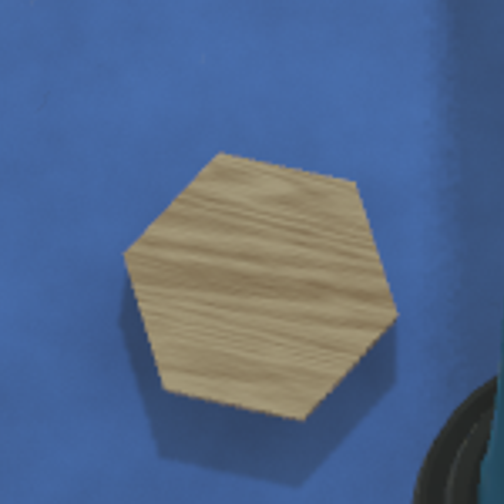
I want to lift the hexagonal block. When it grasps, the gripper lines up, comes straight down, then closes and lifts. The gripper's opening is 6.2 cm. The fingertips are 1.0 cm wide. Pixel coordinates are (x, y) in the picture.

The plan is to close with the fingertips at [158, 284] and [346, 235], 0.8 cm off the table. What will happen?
A finger hits the hexagonal block on the way in.
